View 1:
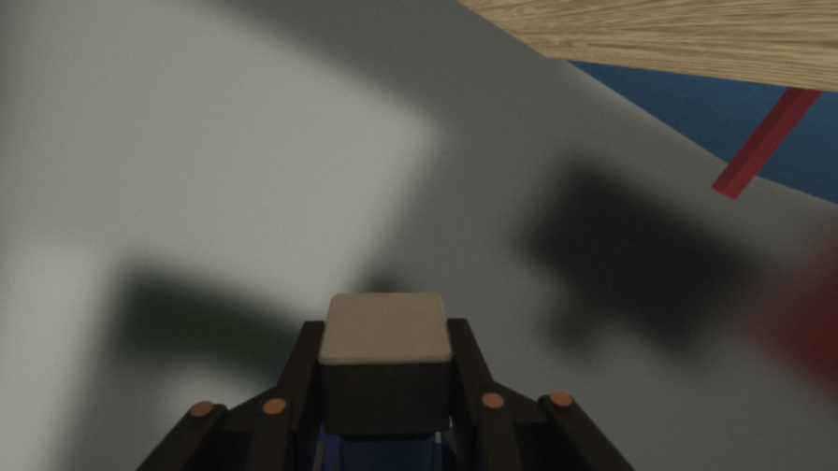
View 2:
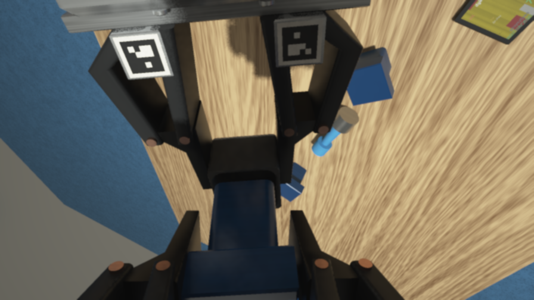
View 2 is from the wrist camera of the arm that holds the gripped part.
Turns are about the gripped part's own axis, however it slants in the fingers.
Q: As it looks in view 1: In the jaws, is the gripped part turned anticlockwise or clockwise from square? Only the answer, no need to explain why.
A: clockwise
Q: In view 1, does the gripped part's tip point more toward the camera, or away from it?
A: toward
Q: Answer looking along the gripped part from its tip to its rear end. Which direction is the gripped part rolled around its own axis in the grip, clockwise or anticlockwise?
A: clockwise
